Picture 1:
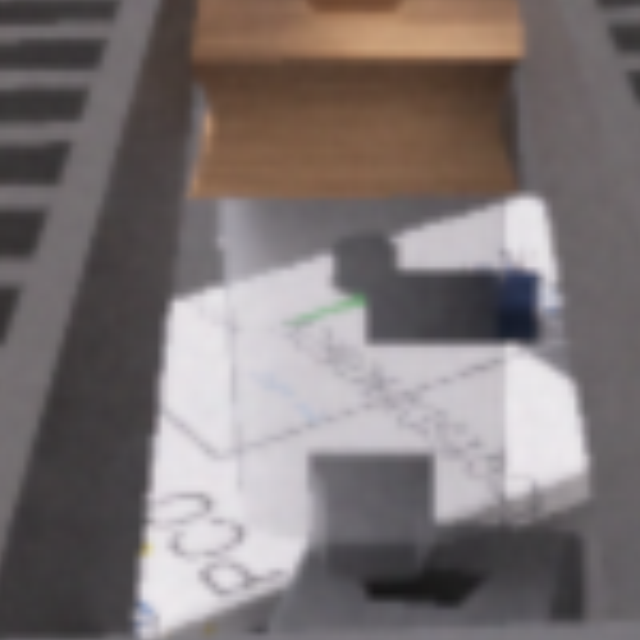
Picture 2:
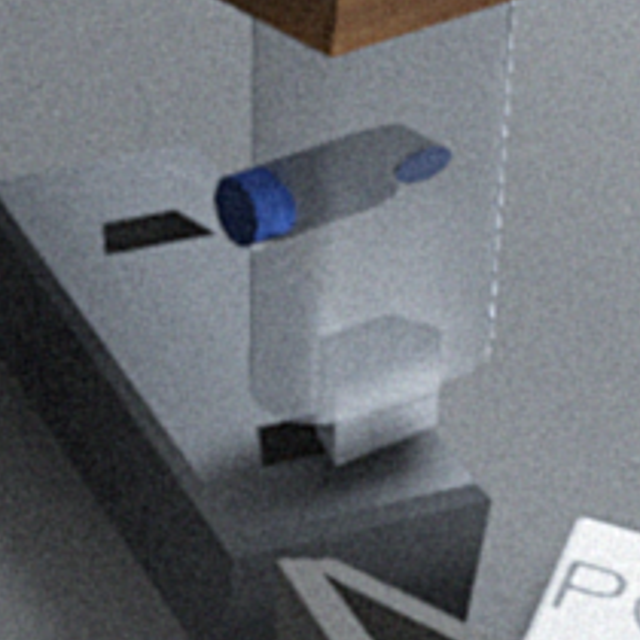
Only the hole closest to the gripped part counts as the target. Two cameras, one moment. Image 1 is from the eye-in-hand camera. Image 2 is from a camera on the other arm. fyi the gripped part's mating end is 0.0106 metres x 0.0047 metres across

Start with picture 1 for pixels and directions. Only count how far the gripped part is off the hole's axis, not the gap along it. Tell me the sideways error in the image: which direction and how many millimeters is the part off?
Left, 3.7 mm
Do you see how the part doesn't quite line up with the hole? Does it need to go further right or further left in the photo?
It needs to go further right.
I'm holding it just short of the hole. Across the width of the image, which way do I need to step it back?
To the right.
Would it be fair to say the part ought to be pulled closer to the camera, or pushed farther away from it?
pulled
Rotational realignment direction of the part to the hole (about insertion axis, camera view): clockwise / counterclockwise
clockwise
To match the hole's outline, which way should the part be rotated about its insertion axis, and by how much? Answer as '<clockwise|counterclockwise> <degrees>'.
clockwise 10
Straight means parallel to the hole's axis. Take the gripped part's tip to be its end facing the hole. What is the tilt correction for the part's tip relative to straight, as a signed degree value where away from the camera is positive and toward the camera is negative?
-8°
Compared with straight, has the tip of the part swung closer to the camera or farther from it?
farther
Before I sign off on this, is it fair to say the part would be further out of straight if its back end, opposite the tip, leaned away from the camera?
No
